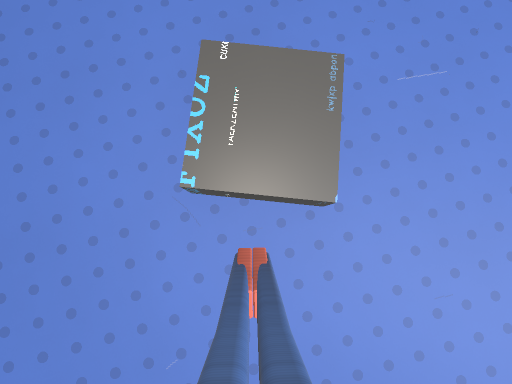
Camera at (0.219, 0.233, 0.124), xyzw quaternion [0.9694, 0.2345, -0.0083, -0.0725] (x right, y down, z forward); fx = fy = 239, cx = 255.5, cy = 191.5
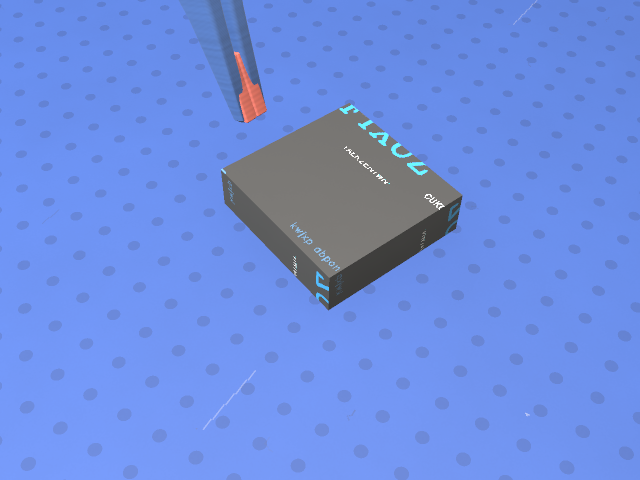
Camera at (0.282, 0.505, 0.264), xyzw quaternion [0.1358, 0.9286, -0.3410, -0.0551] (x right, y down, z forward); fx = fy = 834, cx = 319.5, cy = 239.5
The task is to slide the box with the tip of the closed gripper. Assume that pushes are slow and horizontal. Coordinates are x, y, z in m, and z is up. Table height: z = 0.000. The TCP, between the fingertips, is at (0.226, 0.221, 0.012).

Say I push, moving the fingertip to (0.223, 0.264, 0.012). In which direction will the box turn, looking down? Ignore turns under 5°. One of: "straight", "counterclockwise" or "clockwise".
counterclockwise

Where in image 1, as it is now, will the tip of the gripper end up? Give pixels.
(288, 172)

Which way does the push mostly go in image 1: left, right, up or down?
up
